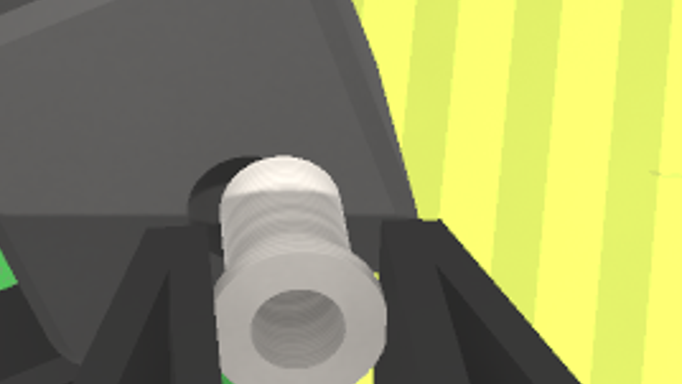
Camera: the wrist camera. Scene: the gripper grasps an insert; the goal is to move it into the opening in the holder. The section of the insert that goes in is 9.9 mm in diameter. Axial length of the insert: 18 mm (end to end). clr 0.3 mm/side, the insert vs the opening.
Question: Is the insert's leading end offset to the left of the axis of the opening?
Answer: no

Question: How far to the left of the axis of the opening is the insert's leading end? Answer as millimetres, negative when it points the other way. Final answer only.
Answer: -2.7

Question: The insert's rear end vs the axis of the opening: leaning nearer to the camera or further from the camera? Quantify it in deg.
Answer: 0.2° nearer

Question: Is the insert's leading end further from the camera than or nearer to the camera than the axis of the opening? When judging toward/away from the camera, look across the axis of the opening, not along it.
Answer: nearer

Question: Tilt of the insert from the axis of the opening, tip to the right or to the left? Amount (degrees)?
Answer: 0.3° right
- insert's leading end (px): (280,210)
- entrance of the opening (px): (247,209)
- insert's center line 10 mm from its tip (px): (289,274)
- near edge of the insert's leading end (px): (273,157)
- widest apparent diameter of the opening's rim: 121 px
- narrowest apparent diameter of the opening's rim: 104 px
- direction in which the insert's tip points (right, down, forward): [-0.02, -0.55, 0.83]
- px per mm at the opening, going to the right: 11.5

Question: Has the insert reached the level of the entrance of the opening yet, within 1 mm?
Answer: no
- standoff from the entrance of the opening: 8.9 mm
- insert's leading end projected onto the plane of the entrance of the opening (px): (272,158)
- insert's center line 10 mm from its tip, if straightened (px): (290,274)
